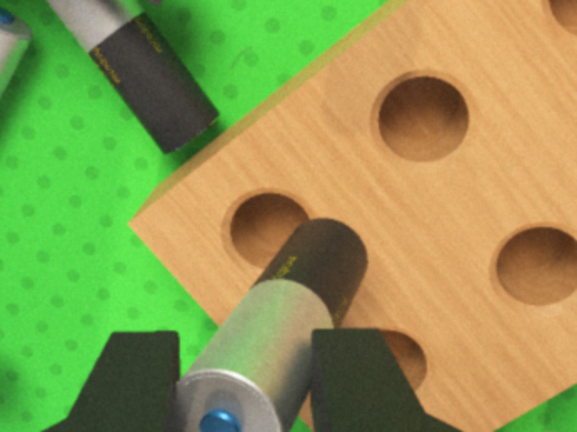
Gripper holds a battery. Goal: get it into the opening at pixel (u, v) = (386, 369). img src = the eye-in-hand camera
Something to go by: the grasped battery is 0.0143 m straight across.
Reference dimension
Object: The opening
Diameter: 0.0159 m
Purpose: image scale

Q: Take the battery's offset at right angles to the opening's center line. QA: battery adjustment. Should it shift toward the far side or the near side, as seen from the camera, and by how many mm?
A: Far side, 29 mm
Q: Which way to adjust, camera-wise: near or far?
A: Far.
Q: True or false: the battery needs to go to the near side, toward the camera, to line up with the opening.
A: False
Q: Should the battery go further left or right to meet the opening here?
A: right
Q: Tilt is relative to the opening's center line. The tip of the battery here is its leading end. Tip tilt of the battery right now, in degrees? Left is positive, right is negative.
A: -11°
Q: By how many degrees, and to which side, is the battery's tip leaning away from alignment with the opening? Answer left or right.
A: 11 degrees, right
